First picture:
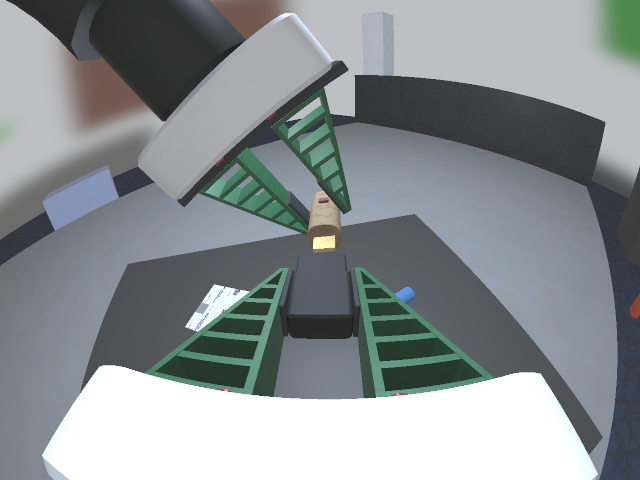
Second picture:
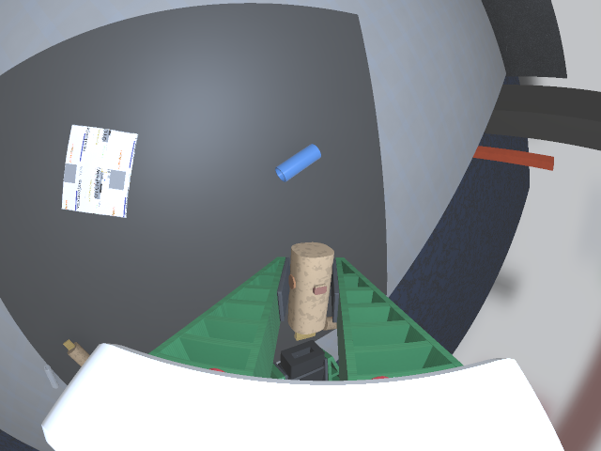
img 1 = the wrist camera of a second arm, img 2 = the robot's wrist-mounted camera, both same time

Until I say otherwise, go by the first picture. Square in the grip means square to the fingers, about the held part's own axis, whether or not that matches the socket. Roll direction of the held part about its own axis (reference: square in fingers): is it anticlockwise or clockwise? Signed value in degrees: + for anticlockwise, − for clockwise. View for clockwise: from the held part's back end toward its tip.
29
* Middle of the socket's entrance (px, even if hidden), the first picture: (322, 265)
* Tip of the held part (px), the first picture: (324, 250)
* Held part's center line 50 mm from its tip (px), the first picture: (326, 203)
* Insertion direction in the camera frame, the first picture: [-0.01, 0.58, -0.81]
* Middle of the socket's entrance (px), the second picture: (302, 352)
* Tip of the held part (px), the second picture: (305, 337)
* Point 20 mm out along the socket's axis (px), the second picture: (305, 326)
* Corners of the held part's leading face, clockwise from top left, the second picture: (294, 338), (312, 333), (314, 336), (296, 340)
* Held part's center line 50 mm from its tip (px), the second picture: (312, 252)
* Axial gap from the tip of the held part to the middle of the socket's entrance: 11.9 mm
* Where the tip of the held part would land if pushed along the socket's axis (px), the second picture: (303, 351)
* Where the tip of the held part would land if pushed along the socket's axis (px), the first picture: (323, 266)
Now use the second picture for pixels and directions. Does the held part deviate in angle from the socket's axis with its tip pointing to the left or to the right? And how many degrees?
0°
